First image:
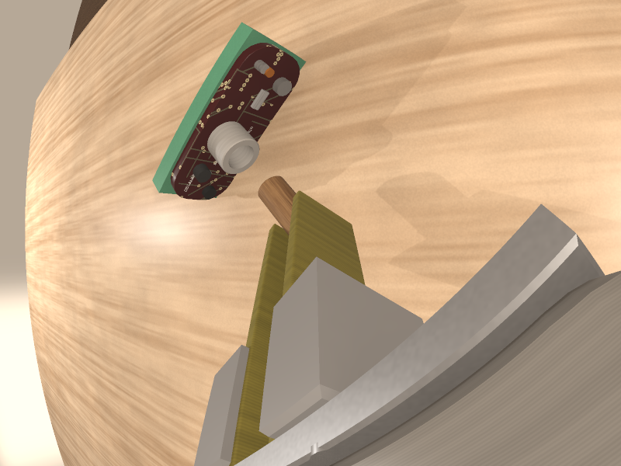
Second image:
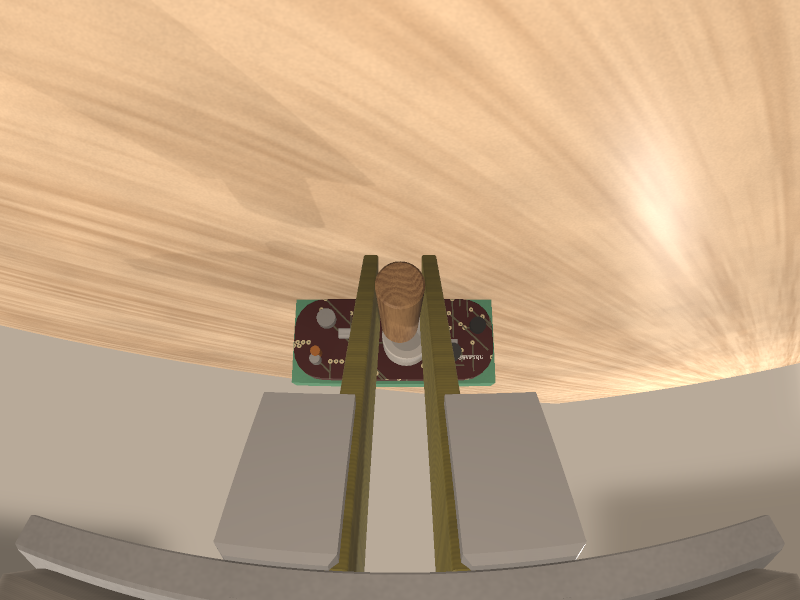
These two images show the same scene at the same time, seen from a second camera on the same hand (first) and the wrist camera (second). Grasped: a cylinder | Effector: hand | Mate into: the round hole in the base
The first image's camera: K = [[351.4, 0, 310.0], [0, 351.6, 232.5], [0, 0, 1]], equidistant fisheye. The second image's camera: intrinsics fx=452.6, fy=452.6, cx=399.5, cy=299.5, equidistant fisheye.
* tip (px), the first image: x=270, y=187
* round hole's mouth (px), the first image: x=241, y=157
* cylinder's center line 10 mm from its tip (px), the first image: x=285, y=205
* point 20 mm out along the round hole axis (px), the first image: x=267, y=188
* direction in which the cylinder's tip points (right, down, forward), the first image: [-0.57, -0.70, 0.44]
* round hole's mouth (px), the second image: x=406, y=335
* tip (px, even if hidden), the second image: x=399, y=325
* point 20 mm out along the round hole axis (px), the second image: x=407, y=320
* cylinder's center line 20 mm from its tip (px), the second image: x=399, y=309
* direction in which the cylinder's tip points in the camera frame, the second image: [0.00, 0.27, 0.96]
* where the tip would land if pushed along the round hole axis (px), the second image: x=399, y=341
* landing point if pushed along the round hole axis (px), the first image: x=240, y=151
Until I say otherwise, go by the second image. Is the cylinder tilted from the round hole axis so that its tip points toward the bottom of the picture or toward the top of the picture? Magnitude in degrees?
2° up
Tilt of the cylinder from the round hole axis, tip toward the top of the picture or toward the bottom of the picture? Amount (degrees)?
2° up
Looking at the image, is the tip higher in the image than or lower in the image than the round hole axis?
lower
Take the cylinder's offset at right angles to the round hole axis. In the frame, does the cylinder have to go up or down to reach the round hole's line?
It has to go up in the frame.
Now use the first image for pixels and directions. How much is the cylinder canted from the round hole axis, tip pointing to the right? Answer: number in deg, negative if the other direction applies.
1
